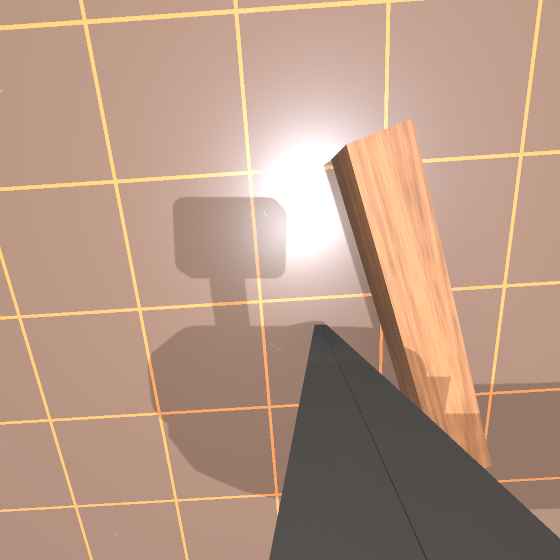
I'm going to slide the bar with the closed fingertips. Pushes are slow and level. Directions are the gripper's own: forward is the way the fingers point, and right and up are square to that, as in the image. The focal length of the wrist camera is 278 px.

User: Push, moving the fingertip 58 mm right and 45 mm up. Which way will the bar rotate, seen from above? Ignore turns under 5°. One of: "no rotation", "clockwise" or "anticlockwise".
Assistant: clockwise

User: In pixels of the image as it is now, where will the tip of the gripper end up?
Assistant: (458, 239)
